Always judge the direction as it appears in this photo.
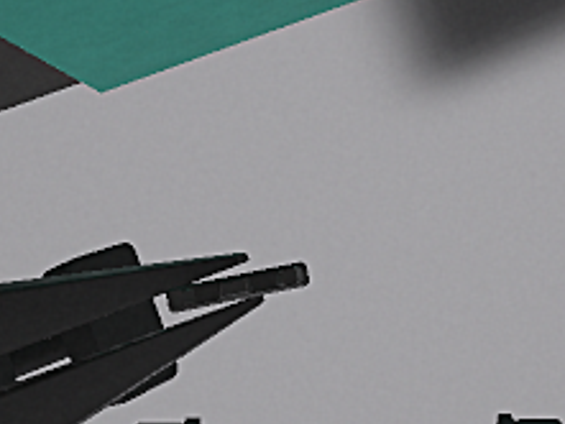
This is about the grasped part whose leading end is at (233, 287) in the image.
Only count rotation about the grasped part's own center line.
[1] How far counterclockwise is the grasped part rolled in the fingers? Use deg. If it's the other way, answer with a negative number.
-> -10
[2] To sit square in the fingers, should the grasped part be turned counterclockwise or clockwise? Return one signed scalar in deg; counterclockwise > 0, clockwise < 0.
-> 10
